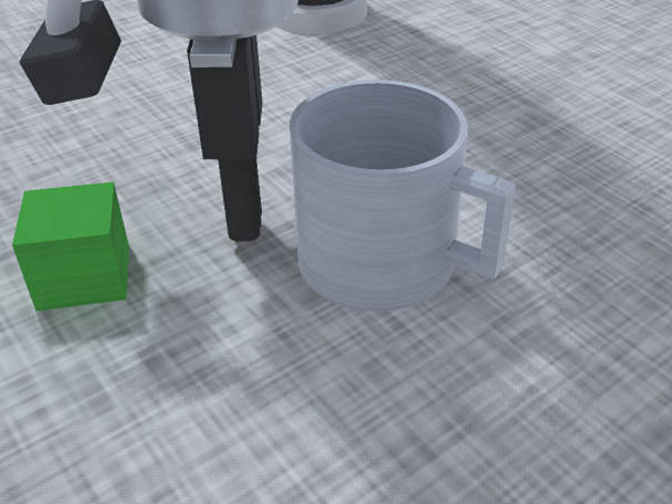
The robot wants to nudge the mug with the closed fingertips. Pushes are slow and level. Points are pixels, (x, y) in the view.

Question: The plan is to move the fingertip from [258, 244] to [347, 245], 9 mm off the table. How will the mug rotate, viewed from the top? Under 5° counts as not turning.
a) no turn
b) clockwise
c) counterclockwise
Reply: a
